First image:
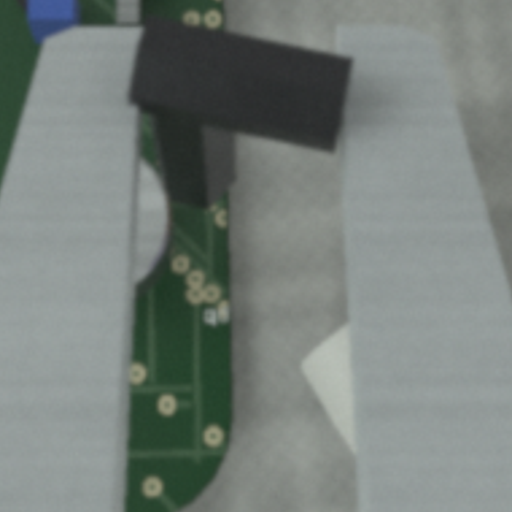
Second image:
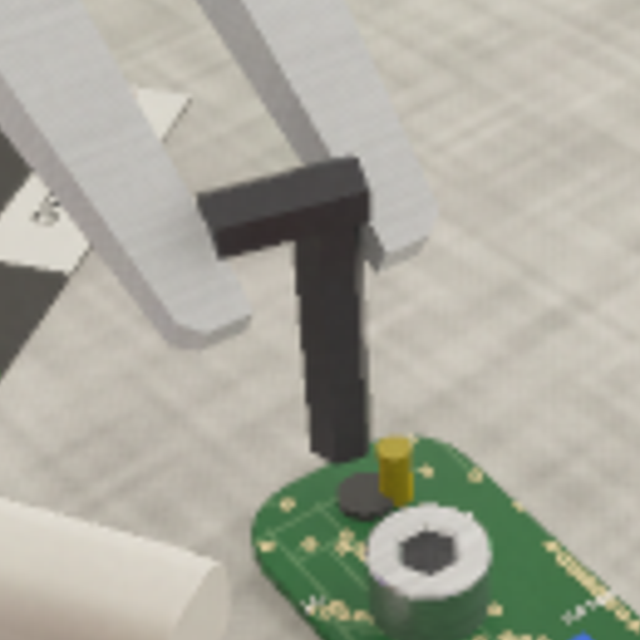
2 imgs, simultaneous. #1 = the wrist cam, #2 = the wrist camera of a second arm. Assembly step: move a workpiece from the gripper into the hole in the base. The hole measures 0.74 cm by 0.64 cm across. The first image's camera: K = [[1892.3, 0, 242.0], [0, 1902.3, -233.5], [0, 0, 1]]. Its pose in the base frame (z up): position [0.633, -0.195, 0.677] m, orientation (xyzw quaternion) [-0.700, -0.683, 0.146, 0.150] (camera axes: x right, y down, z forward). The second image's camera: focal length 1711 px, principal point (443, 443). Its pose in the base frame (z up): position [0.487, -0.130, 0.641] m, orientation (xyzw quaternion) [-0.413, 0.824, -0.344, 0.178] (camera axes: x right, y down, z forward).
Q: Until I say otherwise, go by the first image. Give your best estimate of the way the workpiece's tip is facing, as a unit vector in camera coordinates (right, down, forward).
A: [0.00, 0.41, 0.91]

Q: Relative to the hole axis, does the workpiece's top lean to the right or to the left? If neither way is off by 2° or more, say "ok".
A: ok

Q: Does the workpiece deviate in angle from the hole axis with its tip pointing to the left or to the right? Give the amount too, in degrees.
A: 0°

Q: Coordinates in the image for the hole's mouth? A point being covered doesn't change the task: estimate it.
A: (94, 217)

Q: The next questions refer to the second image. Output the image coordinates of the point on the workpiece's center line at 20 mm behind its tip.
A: (331, 299)

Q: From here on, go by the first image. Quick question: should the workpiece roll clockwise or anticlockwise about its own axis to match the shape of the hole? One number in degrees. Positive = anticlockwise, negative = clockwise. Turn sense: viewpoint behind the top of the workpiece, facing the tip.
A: 14

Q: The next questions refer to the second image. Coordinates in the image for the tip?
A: (341, 445)

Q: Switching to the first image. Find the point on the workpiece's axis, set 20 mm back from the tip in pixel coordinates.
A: (191, 115)

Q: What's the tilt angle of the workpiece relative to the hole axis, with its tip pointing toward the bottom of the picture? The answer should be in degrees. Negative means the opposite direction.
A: 0

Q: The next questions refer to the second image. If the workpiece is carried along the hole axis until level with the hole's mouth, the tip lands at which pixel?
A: (351, 585)

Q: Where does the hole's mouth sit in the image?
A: (428, 548)

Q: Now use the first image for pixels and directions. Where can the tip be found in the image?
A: (196, 172)

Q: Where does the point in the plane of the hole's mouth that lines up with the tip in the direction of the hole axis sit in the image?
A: (201, 222)

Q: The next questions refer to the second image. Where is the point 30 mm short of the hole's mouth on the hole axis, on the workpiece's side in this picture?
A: (423, 357)
